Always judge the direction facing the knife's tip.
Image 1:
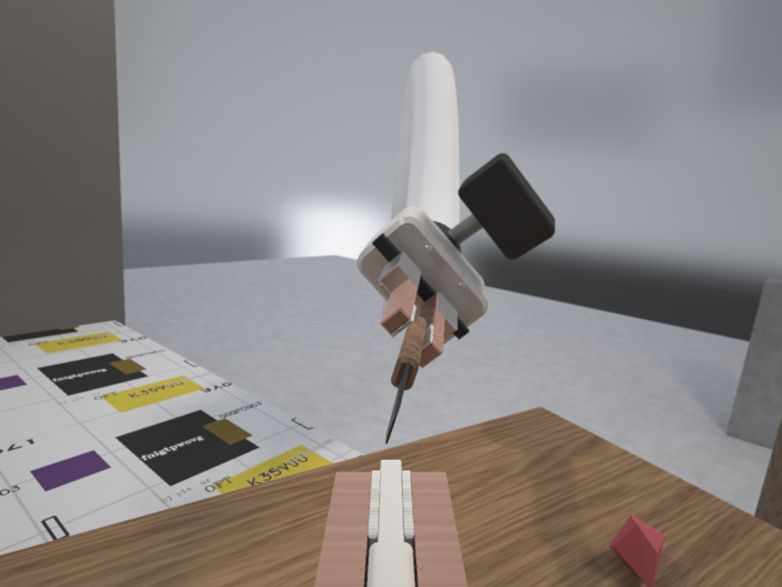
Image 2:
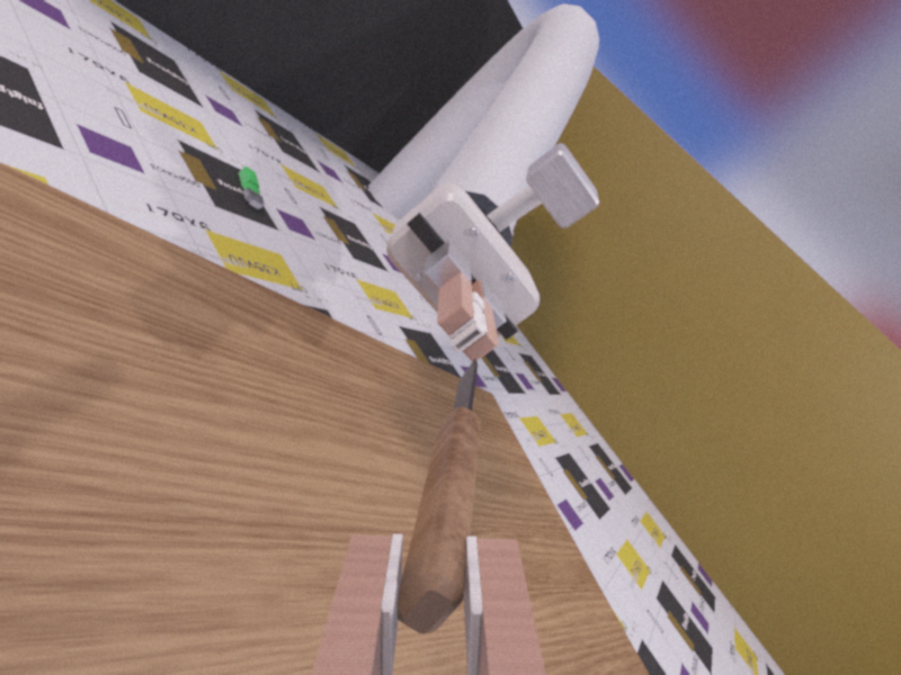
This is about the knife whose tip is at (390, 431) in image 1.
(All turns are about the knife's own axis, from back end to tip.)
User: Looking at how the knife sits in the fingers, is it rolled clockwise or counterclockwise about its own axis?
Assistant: counterclockwise
